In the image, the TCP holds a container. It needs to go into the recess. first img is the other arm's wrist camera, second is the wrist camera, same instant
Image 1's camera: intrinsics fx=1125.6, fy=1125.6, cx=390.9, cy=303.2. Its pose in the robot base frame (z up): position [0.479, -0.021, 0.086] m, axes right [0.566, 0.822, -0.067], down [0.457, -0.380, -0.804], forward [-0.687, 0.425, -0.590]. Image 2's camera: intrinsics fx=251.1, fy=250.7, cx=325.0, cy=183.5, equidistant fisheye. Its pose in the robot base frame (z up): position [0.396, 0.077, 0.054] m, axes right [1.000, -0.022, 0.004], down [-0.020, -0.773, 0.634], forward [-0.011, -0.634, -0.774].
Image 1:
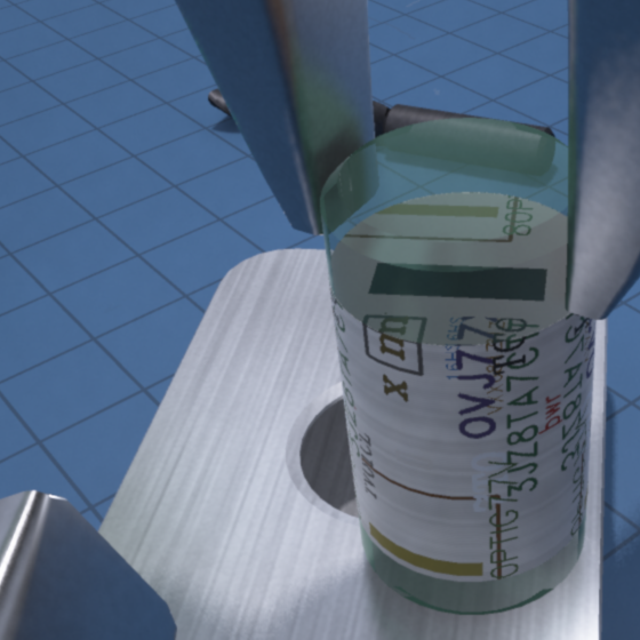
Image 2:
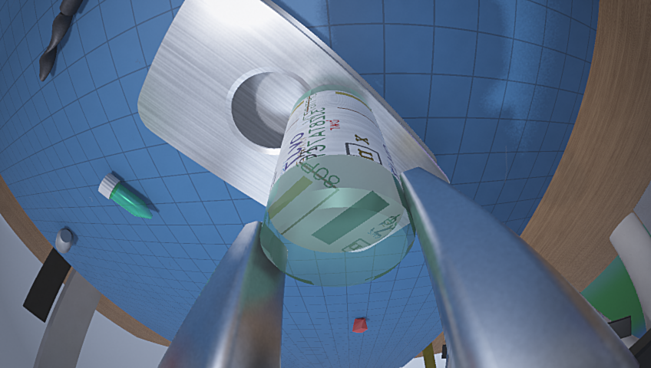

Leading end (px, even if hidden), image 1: x=472, y=534
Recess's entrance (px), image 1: x=402, y=441
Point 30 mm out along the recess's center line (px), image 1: x=388, y=274
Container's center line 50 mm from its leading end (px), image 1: x=460, y=212
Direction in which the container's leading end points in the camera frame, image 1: [0.07, 0.80, 0.59]
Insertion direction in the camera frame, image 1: [0.07, 0.80, 0.59]
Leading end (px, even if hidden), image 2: x=331, y=122
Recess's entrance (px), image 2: x=270, y=114
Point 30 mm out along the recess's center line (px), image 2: x=250, y=161
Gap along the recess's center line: 1.3 mm
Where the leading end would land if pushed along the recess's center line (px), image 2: x=331, y=120
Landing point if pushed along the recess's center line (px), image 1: x=472, y=540
